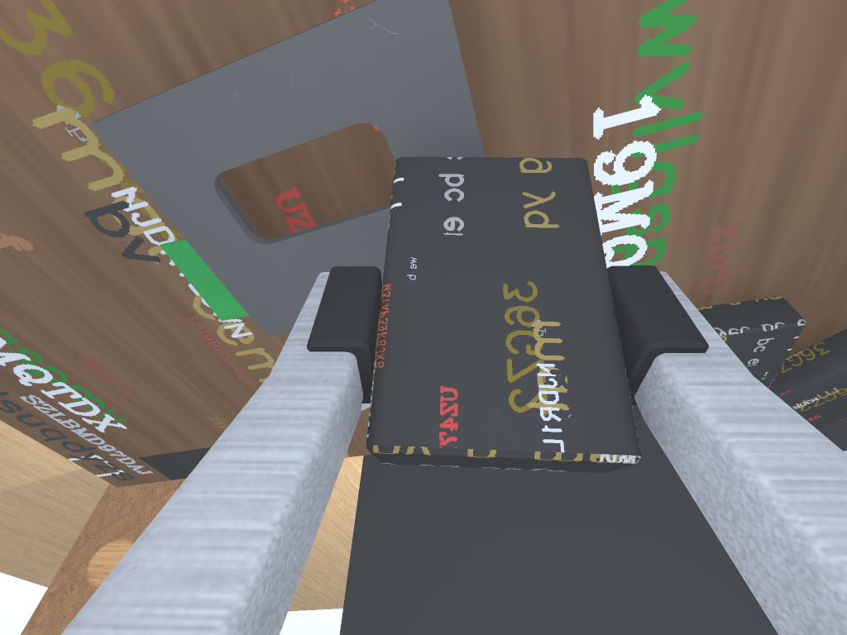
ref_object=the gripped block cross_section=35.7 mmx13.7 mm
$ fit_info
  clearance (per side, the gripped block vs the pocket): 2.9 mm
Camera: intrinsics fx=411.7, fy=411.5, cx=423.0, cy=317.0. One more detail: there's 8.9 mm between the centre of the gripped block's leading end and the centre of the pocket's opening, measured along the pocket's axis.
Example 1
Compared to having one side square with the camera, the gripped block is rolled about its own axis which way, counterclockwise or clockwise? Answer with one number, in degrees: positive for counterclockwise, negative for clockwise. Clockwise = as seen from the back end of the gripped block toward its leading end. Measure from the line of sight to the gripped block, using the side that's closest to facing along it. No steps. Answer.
-8

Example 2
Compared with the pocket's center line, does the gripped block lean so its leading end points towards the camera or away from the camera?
towards

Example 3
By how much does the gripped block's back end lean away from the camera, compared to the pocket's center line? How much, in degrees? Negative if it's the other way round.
20

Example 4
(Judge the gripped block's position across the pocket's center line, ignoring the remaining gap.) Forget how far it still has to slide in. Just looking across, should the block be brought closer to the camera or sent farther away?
farther away

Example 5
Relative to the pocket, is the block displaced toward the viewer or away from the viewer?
Toward the viewer

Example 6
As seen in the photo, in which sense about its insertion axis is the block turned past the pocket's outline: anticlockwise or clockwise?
clockwise

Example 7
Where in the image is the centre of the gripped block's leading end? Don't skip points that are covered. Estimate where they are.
[486, 181]

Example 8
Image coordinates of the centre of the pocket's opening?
[309, 190]

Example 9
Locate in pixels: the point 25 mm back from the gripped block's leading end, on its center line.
[490, 291]

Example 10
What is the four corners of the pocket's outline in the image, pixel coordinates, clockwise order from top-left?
[205, 178], [377, 116], [410, 201], [255, 248]

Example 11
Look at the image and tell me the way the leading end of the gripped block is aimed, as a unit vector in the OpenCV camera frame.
[0.04, -0.90, 0.44]

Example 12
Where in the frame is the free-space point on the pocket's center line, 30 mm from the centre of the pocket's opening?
[271, 269]

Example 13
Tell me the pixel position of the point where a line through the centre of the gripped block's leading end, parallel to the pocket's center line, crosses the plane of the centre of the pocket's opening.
[482, 163]

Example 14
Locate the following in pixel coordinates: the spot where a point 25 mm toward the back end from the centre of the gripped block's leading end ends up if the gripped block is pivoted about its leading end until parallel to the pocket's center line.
[502, 253]
